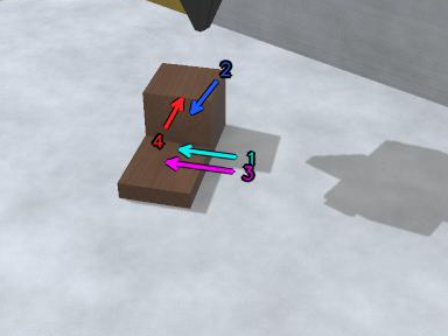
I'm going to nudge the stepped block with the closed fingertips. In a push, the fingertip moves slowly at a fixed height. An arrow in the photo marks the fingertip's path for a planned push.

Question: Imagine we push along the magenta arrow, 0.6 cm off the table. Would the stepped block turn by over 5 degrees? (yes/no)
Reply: yes
